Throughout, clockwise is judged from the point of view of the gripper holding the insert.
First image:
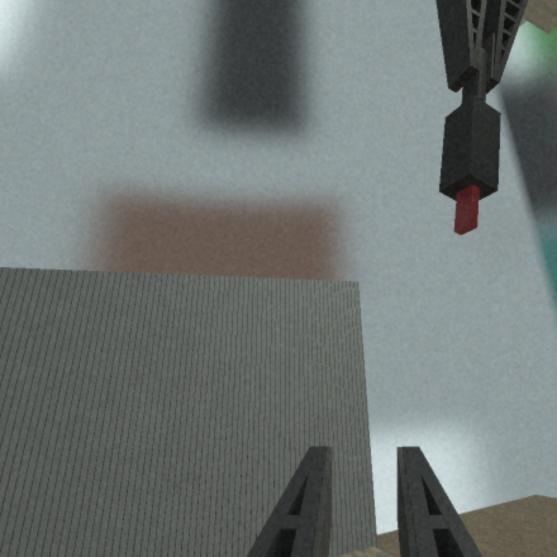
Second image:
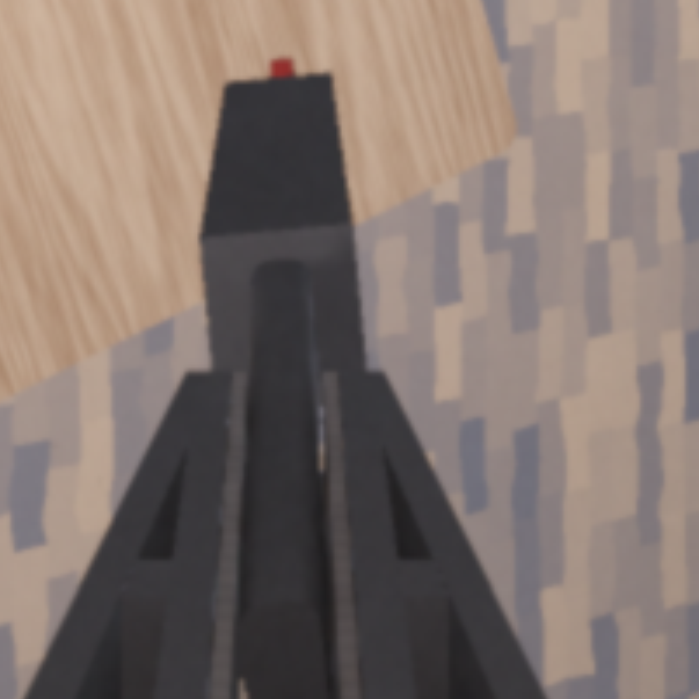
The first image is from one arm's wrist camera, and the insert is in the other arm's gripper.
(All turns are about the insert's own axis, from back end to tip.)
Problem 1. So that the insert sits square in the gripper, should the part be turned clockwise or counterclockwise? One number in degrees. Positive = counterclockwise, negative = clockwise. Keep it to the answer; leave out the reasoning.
-5
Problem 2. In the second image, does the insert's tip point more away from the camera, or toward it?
Away
